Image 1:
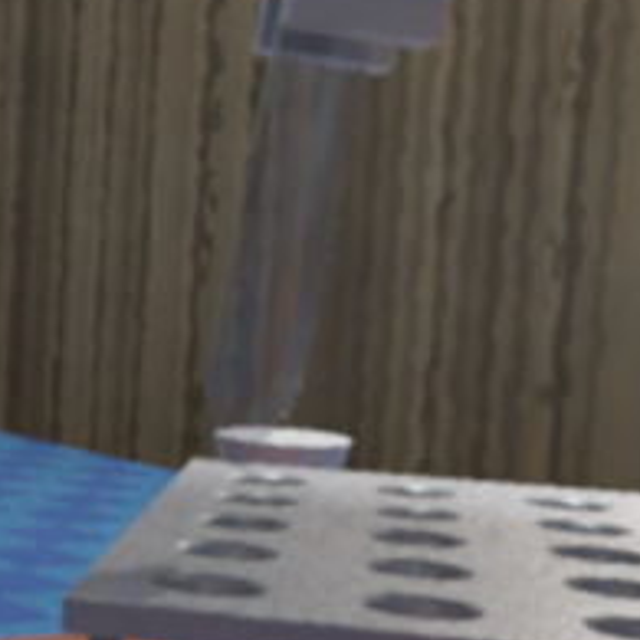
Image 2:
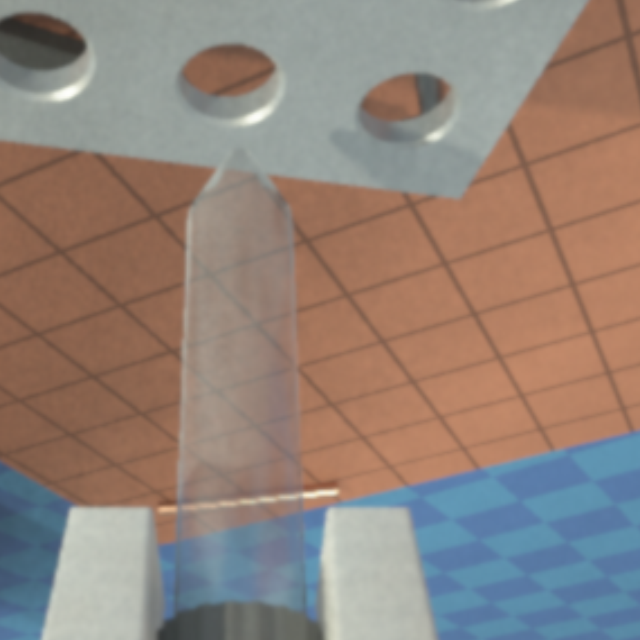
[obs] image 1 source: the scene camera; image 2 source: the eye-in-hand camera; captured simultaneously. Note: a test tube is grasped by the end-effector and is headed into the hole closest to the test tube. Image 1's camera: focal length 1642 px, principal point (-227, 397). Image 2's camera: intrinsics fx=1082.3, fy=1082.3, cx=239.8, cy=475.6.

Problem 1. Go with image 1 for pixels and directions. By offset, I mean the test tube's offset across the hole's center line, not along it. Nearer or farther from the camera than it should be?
nearer
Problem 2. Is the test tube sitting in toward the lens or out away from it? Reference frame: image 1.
in
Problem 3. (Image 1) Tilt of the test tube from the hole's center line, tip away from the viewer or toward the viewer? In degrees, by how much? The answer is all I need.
toward, 4°
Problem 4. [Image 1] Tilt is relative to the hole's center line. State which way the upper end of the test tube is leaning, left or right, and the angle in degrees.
Right, 7 degrees
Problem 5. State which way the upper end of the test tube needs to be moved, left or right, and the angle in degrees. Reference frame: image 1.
Left, 7 degrees
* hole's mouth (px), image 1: (228, 550)
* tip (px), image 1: (235, 465)
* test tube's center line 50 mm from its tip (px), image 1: (298, 156)
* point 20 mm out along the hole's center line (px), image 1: (236, 427)
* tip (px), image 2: (240, 158)
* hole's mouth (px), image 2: (230, 87)
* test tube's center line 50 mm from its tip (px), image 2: (240, 440)
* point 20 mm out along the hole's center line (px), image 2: (236, 192)
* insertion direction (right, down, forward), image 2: [-0.05, -0.90, 0.42]
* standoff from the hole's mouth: 14 mm
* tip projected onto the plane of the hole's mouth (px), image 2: (235, 85)
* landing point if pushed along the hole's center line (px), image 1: (230, 551)
